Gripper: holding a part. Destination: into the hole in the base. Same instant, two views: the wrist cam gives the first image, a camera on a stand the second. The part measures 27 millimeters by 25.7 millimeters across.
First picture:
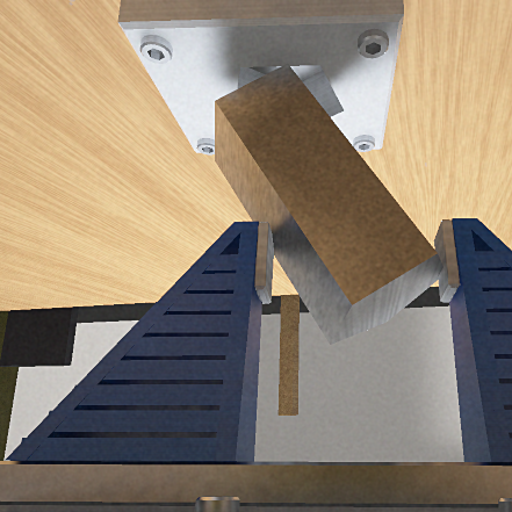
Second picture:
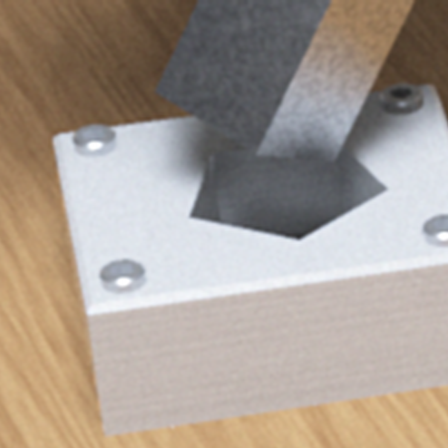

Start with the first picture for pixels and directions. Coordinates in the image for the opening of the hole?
(286, 100)
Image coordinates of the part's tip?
(262, 120)
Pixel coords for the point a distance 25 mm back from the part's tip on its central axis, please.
(320, 202)
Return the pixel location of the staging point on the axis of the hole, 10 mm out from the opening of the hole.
(285, 138)
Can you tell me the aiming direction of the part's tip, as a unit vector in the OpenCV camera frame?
[-0.52, -0.78, 0.34]
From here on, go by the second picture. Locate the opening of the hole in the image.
(284, 187)
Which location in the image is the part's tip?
(240, 115)
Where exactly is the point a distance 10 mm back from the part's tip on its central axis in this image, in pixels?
(271, 52)
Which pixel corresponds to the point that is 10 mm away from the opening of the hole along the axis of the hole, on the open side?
(277, 124)
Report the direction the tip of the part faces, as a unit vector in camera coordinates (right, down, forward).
[-0.47, 0.83, 0.29]
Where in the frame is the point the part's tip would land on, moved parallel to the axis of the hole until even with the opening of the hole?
(246, 171)
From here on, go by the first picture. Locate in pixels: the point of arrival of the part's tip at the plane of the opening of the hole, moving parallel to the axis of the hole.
(264, 85)
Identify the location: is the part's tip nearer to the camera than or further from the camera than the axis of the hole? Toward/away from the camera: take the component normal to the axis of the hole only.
nearer
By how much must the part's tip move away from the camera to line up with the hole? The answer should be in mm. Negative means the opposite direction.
4.8
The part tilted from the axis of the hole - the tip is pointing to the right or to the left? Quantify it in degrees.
30° left
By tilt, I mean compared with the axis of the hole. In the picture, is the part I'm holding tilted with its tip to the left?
Yes
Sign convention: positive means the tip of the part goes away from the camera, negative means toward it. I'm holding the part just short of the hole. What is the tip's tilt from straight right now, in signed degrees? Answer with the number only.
13
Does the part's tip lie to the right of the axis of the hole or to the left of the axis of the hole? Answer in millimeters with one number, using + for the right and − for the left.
-5.3
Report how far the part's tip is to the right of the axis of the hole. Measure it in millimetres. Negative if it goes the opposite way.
-5.3
